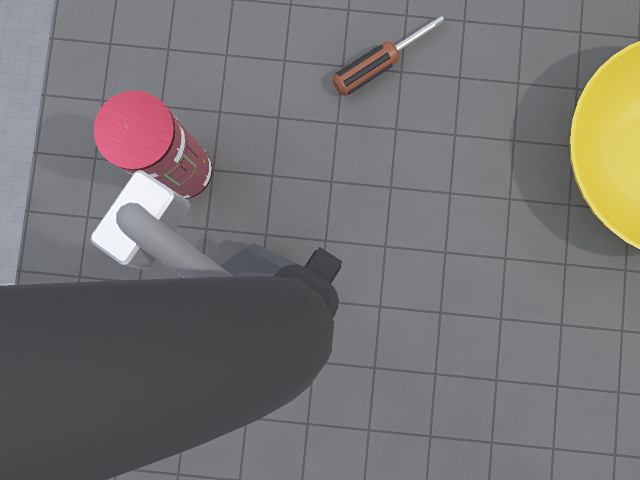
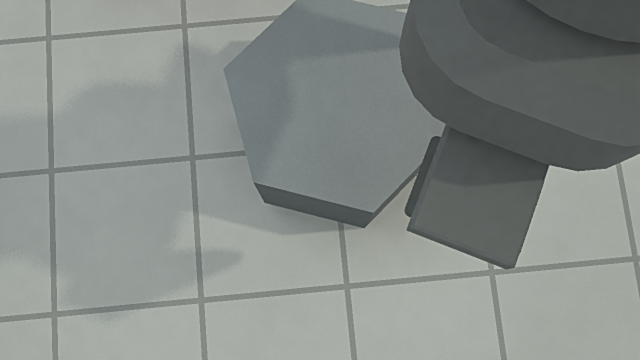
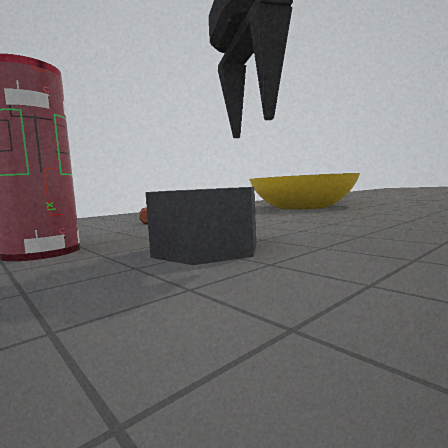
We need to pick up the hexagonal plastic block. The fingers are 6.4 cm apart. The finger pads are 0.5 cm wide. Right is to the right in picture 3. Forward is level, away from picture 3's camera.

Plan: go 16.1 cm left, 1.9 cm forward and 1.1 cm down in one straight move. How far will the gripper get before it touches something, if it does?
About 12.2 cm
